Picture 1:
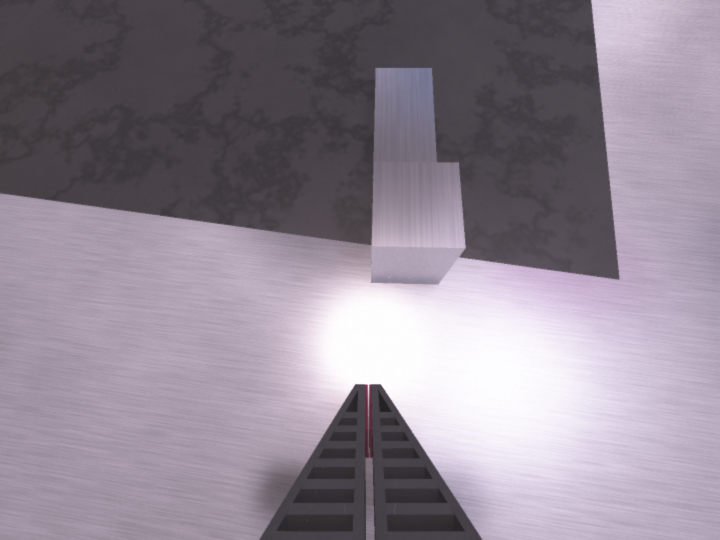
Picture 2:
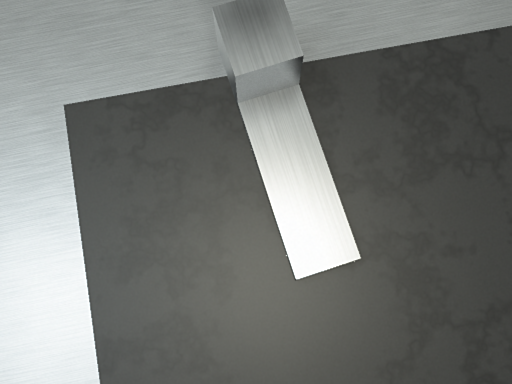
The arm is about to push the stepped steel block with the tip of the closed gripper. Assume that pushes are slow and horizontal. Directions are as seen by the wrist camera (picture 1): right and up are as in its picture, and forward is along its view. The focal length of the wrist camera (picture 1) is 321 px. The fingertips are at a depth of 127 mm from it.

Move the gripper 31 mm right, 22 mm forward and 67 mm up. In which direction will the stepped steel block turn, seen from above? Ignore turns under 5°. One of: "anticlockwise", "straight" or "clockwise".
anticlockwise
